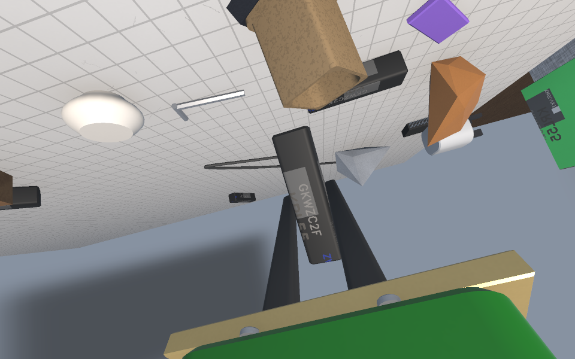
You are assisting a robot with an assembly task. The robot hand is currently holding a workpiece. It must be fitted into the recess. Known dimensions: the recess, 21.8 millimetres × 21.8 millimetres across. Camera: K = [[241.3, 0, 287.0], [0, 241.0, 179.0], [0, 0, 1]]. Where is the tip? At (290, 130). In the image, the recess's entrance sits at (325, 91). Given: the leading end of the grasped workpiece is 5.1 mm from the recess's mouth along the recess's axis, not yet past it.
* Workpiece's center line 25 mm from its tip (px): (307, 186)
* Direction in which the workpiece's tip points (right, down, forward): [-0.28, -0.95, -0.16]
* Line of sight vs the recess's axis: 70°
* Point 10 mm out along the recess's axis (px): (335, 117)
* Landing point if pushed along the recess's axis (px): (286, 119)
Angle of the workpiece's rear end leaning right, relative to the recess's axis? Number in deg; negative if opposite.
-6
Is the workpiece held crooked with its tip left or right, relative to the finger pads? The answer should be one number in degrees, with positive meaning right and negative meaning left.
6
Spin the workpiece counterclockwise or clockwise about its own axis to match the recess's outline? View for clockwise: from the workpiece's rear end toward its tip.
Counterclockwise
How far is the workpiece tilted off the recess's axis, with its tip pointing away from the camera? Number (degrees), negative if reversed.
-13
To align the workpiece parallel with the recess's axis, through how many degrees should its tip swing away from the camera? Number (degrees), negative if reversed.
13
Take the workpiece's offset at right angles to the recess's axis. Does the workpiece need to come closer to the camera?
Yes.
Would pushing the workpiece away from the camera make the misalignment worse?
Yes
